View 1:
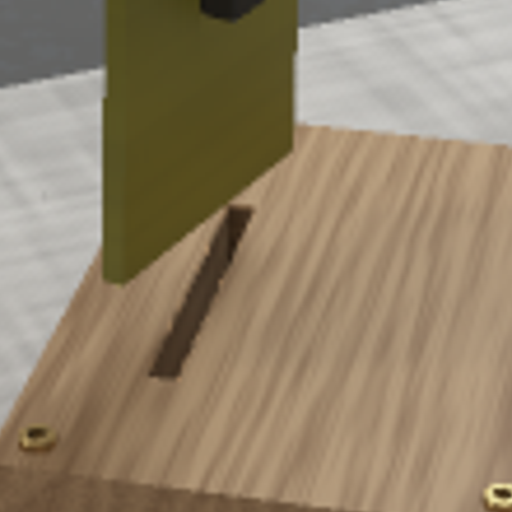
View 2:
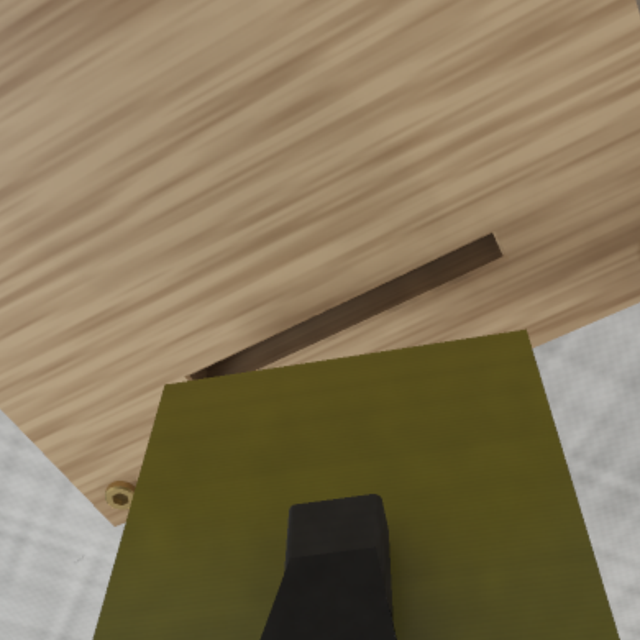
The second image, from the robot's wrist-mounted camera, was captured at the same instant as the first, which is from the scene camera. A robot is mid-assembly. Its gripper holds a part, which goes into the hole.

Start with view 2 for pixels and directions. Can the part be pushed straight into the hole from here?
Not yet. Roll the part 17° counterclockwise, as seen from its rear end. Then slide it straight in.
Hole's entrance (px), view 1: (203, 287)
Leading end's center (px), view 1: (202, 213)
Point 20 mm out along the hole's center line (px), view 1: (201, 158)
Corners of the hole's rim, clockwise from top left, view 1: (228, 204), (254, 207), (175, 378), (147, 374)
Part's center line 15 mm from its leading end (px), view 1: (204, 114)
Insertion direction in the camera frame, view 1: [0.01, 0.94, 0.33]
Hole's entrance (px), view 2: (339, 320)
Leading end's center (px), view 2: (343, 367)
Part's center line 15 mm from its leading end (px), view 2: (343, 442)
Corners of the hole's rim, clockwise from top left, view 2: (188, 377), (493, 234), (503, 258), (203, 396)
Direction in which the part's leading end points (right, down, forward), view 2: [0.00, -0.62, 0.78]
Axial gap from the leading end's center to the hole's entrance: 11.6 mm
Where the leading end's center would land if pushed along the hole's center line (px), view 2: (341, 319)
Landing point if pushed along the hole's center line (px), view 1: (203, 288)
